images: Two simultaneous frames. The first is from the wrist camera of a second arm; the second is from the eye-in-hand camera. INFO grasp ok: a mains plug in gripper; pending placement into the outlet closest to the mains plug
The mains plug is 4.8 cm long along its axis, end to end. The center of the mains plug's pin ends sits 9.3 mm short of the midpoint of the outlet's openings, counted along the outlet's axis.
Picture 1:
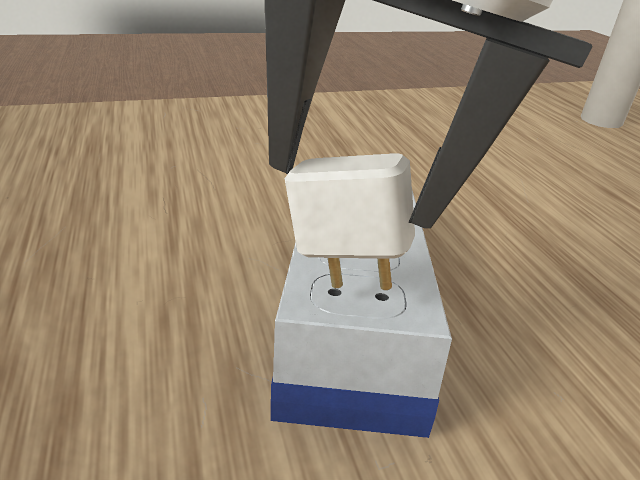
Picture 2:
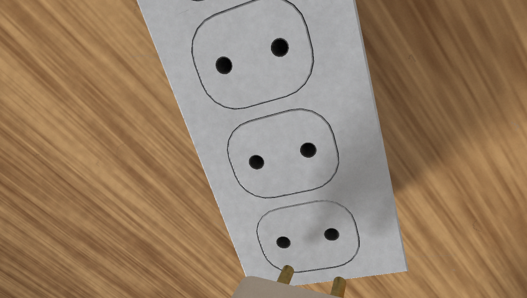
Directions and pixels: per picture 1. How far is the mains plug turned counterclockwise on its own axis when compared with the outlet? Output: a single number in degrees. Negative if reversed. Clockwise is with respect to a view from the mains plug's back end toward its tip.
-15

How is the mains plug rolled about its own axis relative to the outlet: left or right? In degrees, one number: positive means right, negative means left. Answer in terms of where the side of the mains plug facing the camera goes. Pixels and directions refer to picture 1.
-15

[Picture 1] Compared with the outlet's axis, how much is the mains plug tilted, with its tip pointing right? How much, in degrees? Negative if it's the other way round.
+13

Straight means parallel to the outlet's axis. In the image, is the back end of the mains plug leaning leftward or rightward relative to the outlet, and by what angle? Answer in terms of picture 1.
Leftward, 13°

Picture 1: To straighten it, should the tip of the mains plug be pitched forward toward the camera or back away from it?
The tip should be pitched back away from the camera.

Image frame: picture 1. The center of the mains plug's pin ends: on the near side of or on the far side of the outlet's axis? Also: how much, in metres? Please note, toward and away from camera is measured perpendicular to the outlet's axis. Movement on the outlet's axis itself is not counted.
0.009 m to the near side

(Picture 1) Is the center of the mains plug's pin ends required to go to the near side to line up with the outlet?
No
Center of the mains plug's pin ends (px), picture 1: [361, 287]
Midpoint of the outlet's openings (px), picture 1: [358, 294]
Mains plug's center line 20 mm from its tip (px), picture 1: [355, 238]
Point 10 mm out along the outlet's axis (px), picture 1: [360, 273]
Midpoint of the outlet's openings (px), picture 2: [307, 238]
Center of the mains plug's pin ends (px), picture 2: [313, 274]
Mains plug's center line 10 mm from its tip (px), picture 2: [307, 294]
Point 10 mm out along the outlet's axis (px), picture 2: [306, 255]
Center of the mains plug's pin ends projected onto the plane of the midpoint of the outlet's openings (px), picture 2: [313, 257]
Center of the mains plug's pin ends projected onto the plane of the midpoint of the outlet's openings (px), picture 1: [358, 307]

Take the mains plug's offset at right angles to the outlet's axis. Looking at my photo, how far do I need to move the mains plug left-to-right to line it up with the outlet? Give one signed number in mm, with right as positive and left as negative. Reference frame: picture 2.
-3 mm

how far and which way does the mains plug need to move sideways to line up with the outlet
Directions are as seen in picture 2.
3 mm left
